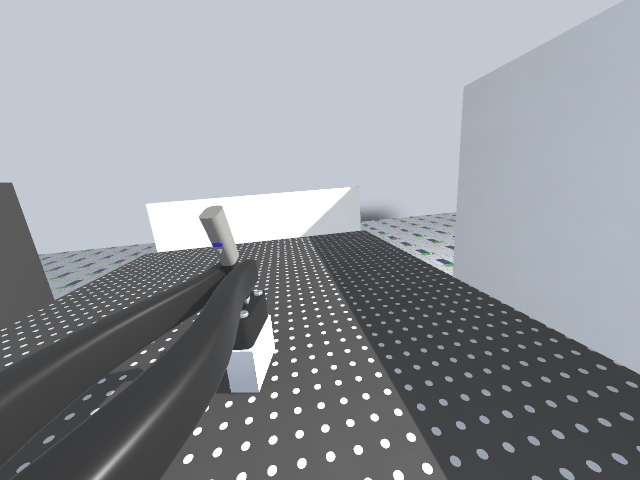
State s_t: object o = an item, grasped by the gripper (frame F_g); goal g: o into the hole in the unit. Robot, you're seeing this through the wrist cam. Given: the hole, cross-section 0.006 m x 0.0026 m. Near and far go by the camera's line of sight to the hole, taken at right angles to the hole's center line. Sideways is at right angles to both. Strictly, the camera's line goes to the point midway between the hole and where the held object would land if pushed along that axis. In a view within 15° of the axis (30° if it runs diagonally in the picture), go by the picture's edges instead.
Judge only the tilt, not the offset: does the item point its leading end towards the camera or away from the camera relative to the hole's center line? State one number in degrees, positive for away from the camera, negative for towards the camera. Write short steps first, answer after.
If it were straight, the item would be seen about 65° from end-on
It's seen about 45° from end-on
Its top leans 65 - 45 = 20° towards the camera, so its leading end points away from the camera
Answer: 20
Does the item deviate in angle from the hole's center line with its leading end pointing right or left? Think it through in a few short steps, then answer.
Leading end at (247, 301)
50 mm back along its center line: (222, 239)
If it were straight, that would be at (236, 226)
The difference has a component of 14.8 px left
At about 1.85 px/mm, that's 14.8 / 1.85 = 8.0 mm
Its top leans asin(8.0 / 50) = 9° that way, so its leading end points right
Answer: Right
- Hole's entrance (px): (243, 307)
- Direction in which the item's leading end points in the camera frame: [0.10, 0.81, 0.58]
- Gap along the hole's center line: 4.1 mm
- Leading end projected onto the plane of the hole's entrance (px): (248, 306)
